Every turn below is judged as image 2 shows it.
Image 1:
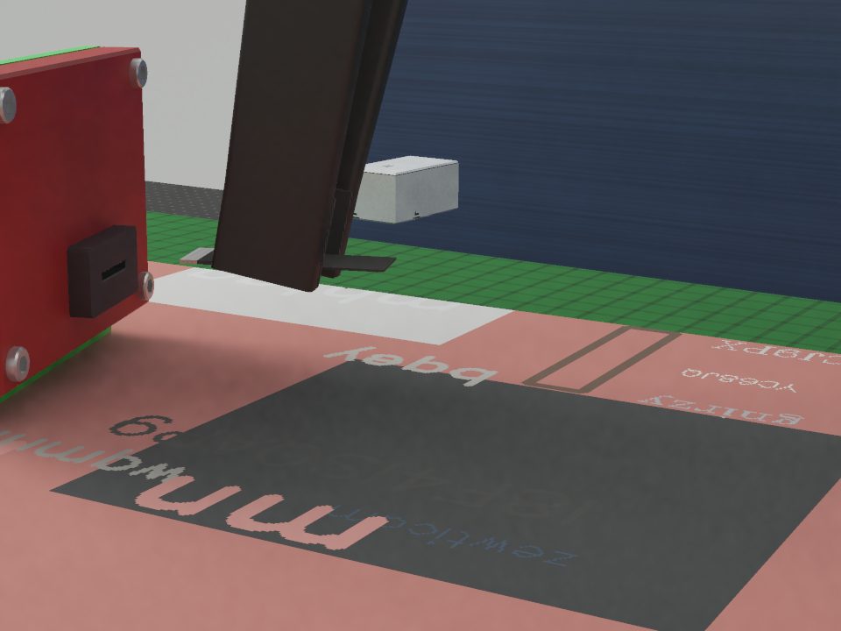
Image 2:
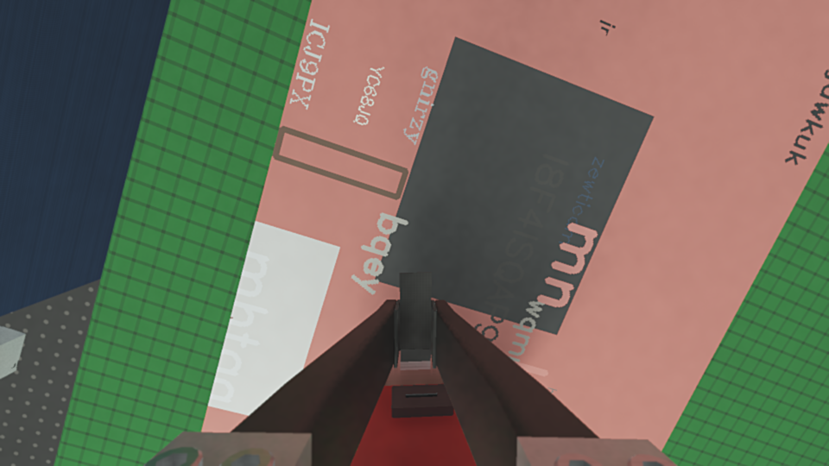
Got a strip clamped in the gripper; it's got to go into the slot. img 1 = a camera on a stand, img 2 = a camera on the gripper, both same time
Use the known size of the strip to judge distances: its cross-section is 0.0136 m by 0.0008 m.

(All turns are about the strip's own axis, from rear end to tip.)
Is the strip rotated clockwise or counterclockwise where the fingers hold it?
Counterclockwise
